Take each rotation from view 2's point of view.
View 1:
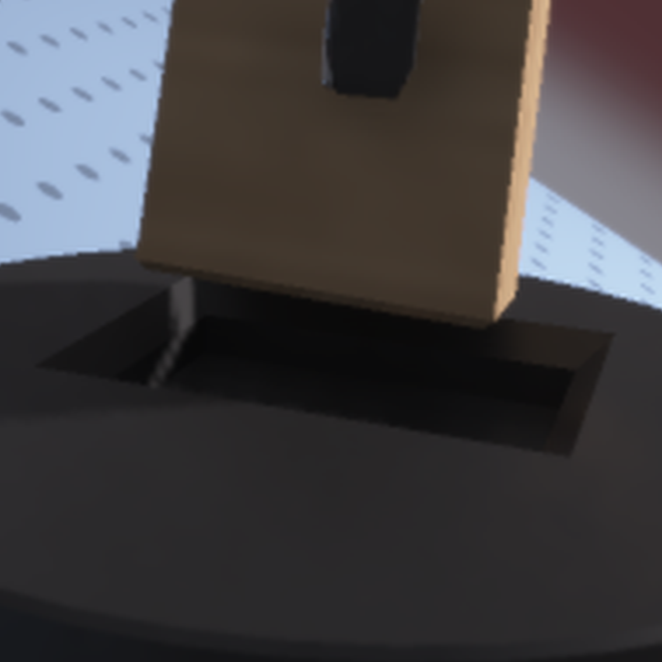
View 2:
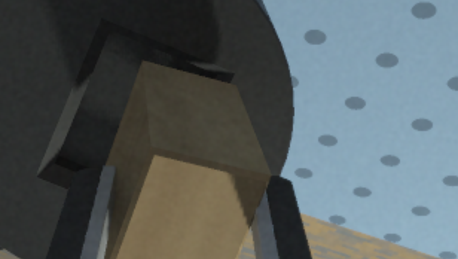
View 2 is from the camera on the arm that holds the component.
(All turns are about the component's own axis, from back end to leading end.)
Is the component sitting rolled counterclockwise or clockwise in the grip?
clockwise
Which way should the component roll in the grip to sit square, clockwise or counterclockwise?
counterclockwise
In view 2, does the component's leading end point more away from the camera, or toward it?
away
